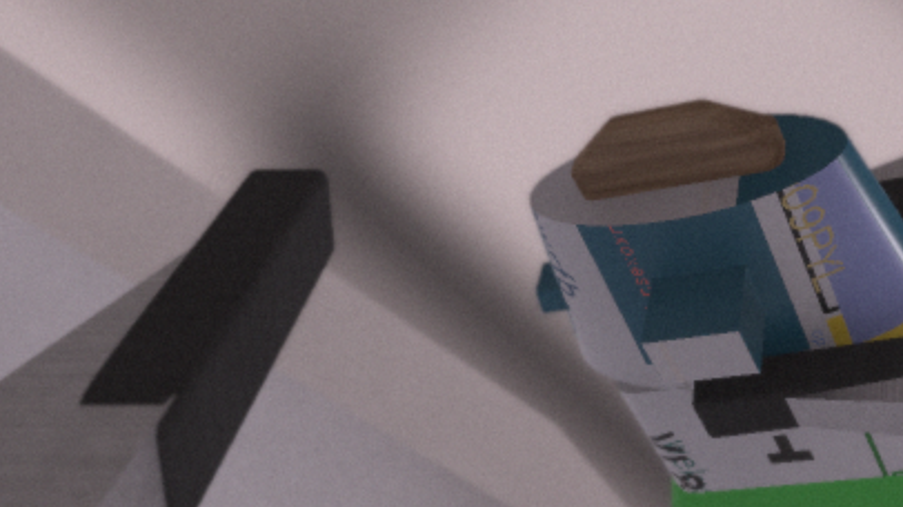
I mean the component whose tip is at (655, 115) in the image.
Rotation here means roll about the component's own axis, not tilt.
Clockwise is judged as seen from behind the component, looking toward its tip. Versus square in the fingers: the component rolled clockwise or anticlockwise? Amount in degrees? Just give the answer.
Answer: anticlockwise, 2 deg
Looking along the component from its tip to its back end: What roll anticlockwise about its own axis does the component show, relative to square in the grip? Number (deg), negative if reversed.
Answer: -2
